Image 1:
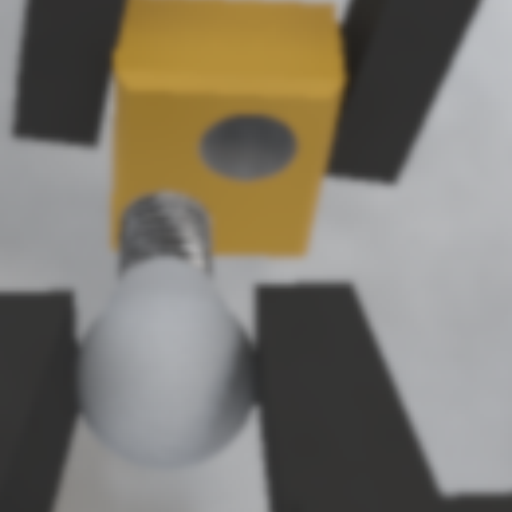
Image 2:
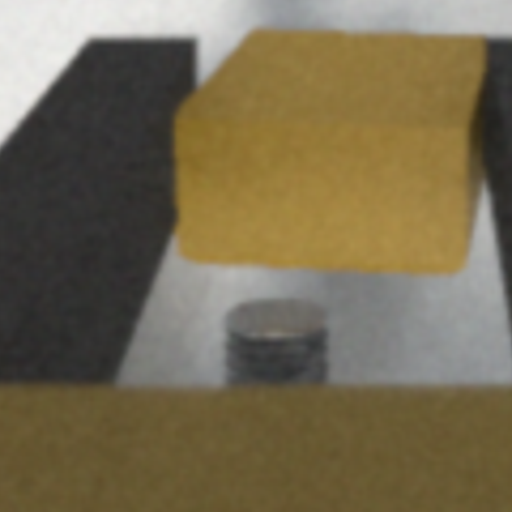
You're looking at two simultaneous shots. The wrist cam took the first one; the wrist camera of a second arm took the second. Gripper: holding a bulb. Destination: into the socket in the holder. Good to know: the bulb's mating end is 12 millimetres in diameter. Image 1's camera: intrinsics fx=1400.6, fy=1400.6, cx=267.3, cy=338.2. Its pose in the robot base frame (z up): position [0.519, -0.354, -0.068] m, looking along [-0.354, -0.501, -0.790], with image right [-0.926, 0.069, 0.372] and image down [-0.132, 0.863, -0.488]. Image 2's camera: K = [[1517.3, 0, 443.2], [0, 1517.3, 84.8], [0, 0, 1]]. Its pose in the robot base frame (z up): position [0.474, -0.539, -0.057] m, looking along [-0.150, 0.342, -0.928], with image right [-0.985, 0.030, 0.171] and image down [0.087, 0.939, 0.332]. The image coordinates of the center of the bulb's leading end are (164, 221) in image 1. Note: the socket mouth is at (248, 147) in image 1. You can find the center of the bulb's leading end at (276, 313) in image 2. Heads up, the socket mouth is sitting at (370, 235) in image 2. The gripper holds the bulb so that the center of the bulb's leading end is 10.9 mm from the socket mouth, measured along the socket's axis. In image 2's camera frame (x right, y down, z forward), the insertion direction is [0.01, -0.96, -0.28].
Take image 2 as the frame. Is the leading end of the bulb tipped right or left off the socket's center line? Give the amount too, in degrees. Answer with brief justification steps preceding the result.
Leading end at (276, 313)
10 mm back along its center line: (276, 398)
If it were straight, that would be at (278, 395)
The difference has a component of 1.5 px left
At about 8.94 px/mm, that's 1.5 / 8.94 = 0.2 mm
Its back end leans asin(0.2 / 10) = 1° that way, so its leading end points right
Answer: Right, 1°
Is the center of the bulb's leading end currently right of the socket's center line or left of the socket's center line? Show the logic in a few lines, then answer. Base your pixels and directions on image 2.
Leading end at (276, 313), socket at (370, 235)
Gap along the axis ≈ 10.9 mm
Pushed straight in, it lands at (273, 221)
Its miss has a component of 96.0 px left
Scale that way ≈ 9.31 px/mm
Offset = 96.0 / 9.31 = 10.3 mm
Answer: Left
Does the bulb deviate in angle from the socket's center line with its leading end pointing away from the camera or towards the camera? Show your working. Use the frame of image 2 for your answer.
Leading end at (276, 313)
10 mm back along its center line: (276, 398)
If it were straight, that would be at (278, 395)
The difference has a component of 3.8 px towards the camera
At about 4.22 px/mm, that's 3.8 / 4.22 = 0.9 mm
Its back end leans asin(0.9 / 10) = 5° that way, so its leading end points away from the camera
Answer: Away
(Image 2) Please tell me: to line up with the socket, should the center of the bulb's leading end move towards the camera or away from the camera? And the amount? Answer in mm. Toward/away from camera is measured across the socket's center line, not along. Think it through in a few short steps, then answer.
Image 2: leading end at (276, 313), socket at (370, 235)
Image 1: leading end at (164, 221), socket at (248, 147)
Let g be the gap along the axis, d the offset away from image 2's camera, and s the offset to the right in image 2
s ≈ -10.3 mm
In image 2 it looks 8.5 mm out along the axis: 0.93 g - 0.37 d - 0.01 s = 8.5
In image 1 it looks 8.9 mm out along the axis: 0.74 g + 0.64 d + 0.21 s = 8.9
Solving: g = 10.9 mm, d = 4.7 mm
Answer: Towards, 4.7 mm
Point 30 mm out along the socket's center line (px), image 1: (258, 334)
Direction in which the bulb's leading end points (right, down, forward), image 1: [-0.06, -0.77, 0.64]
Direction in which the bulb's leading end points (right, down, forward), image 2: [0.02, -0.98, -0.19]
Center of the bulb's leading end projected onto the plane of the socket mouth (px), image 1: (164, 158)
